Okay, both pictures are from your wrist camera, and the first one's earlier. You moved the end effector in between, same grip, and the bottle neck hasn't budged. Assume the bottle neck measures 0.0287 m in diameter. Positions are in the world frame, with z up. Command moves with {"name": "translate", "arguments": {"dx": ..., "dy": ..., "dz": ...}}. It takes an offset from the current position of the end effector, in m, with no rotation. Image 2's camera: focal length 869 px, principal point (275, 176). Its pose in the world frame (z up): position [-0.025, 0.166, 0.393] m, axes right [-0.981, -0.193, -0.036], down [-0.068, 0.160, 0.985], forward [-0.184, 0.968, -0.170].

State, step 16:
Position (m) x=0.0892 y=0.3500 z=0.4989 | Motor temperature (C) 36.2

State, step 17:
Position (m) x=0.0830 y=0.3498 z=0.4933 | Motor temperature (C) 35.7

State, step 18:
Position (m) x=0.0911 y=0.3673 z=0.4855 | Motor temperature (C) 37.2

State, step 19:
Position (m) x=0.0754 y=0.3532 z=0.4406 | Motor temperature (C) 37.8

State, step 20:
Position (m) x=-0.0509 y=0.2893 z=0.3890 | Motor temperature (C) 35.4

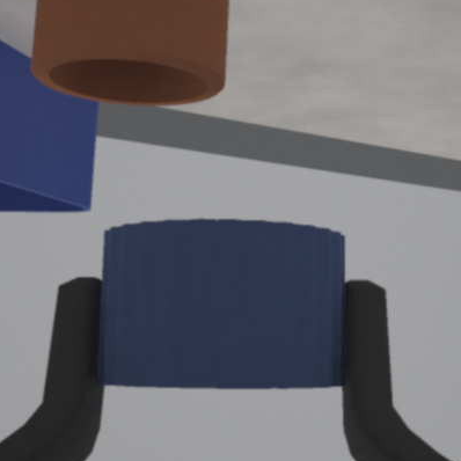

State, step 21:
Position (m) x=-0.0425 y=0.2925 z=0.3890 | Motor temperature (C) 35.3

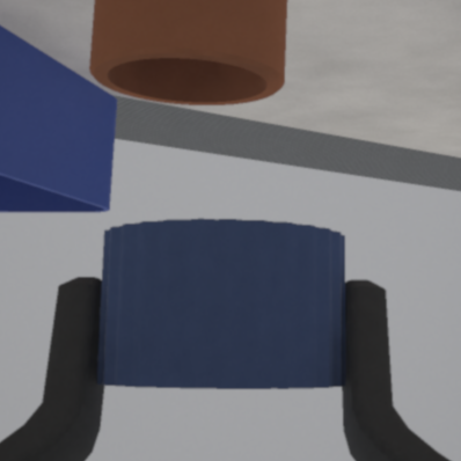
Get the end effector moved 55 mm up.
{"name": "translate", "arguments": {"dx": 0.0000, "dy": 0.0000, "dz": 0.0550}}
